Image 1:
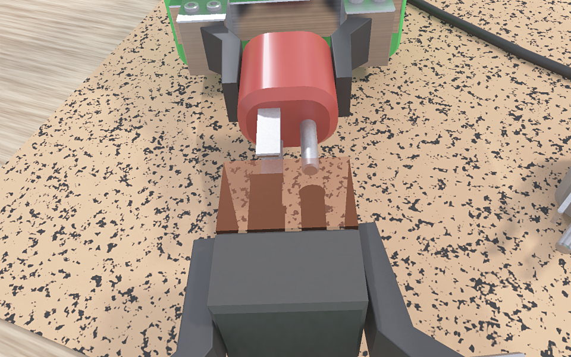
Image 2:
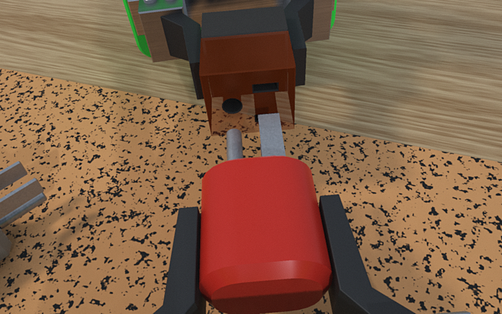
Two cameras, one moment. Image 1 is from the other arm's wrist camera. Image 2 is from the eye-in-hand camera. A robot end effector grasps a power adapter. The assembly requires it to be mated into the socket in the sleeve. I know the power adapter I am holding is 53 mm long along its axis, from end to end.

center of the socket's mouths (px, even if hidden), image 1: [288, 194]
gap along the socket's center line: 9.7 mm
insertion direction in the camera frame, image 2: [-0.06, -0.75, 0.66]
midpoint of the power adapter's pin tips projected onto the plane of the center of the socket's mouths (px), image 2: [250, 110]
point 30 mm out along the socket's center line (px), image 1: [287, 115]
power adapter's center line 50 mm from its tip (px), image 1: [287, 63]
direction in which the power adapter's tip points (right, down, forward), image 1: [0.01, 0.75, -0.66]
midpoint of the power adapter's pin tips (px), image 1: [288, 171]
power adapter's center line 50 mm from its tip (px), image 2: [266, 286]
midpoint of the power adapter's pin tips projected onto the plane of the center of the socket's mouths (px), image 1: [289, 200]

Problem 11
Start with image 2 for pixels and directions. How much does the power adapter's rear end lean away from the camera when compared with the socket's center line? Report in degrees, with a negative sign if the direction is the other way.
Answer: 0

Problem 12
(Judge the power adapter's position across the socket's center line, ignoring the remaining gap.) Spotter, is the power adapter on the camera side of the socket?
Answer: No
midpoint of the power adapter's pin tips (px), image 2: [252, 131]
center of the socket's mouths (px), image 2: [250, 104]
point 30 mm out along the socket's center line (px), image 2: [256, 177]
